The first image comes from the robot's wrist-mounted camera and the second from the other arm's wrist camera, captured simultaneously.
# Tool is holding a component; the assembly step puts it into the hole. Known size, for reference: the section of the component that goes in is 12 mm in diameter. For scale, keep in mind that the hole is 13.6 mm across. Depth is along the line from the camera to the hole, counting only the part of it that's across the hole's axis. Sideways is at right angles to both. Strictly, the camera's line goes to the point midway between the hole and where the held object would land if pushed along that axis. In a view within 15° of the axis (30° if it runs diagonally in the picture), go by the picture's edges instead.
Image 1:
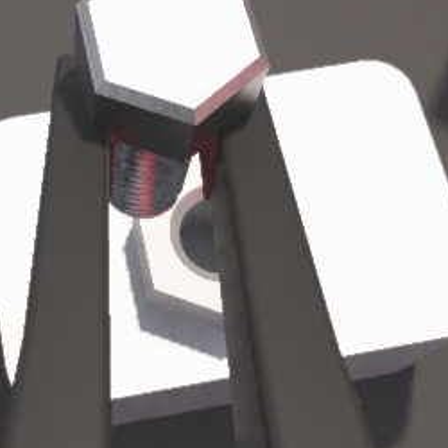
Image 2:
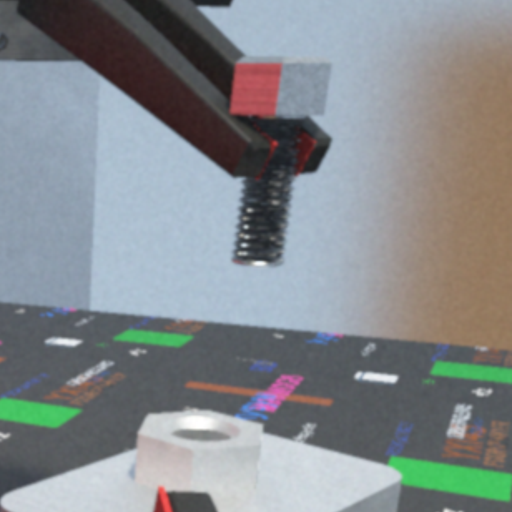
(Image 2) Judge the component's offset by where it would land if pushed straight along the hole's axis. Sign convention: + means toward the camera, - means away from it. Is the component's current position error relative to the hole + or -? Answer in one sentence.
The error is -.
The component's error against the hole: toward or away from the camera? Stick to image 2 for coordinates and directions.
Away
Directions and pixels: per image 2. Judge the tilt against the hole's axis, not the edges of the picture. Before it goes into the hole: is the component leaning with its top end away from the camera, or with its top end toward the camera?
toward
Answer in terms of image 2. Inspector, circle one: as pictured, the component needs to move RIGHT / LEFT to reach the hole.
Left
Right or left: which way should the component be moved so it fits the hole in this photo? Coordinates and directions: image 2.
left
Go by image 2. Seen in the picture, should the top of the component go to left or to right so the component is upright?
left
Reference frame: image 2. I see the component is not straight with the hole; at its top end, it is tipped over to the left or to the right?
It is tipped to the right.
